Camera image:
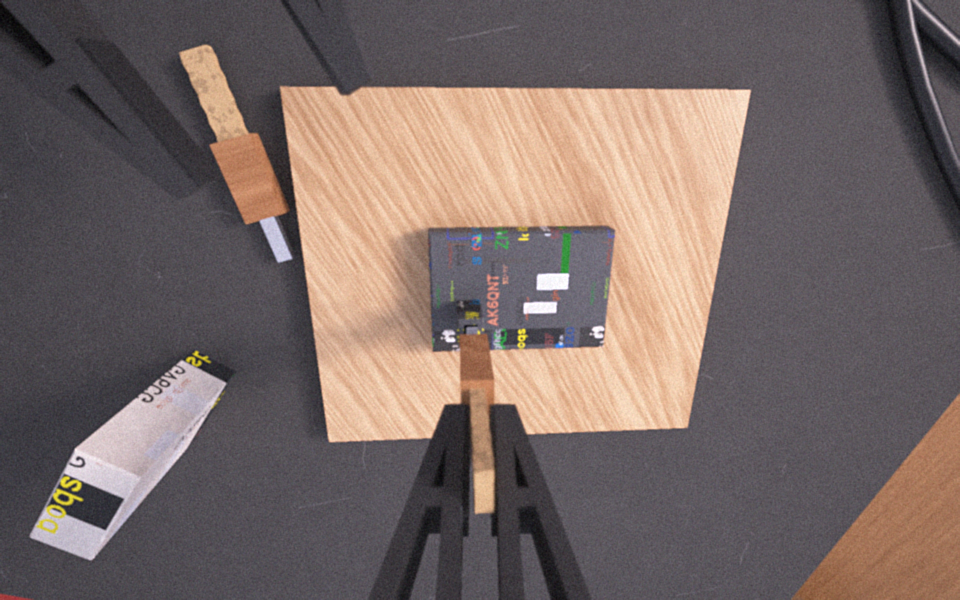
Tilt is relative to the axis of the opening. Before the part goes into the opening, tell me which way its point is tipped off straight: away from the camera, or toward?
Away

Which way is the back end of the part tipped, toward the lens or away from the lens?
Toward the lens

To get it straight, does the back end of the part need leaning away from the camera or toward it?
Away from the camera
